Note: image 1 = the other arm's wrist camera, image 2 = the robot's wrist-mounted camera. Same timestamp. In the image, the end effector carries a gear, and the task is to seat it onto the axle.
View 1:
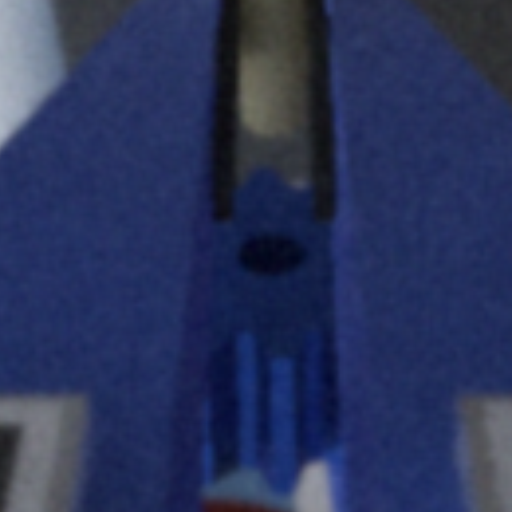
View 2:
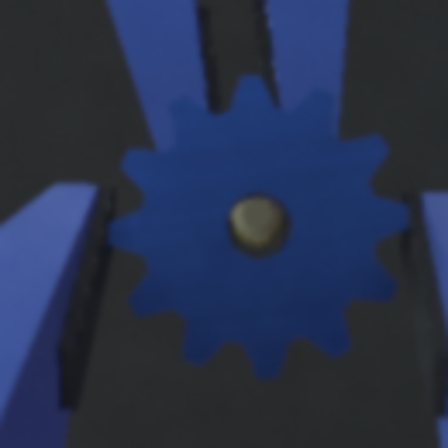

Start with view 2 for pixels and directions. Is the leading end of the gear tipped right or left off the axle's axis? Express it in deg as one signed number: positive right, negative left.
-1
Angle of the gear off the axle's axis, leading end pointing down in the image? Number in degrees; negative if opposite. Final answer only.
1
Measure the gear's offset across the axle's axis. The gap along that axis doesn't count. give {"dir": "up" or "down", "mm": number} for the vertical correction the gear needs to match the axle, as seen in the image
{"dir": "up", "mm": 2.1}
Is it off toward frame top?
No
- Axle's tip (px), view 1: (273, 125)
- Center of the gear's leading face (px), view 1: (271, 254)
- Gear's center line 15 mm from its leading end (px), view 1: (273, 379)
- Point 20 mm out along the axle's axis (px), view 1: (273, 303)
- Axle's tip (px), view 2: (257, 213)
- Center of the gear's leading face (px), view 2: (257, 228)
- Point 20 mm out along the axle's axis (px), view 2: (256, 209)
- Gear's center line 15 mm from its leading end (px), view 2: (258, 225)
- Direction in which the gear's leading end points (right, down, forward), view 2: [-0.02, 0.13, 0.99]
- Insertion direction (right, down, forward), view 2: [-0.01, 0.12, 0.99]
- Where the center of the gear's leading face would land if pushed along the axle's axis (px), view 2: (257, 230)
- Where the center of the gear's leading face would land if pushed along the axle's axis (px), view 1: (271, 113)
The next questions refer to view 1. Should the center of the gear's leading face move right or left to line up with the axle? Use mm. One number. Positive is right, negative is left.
0.2
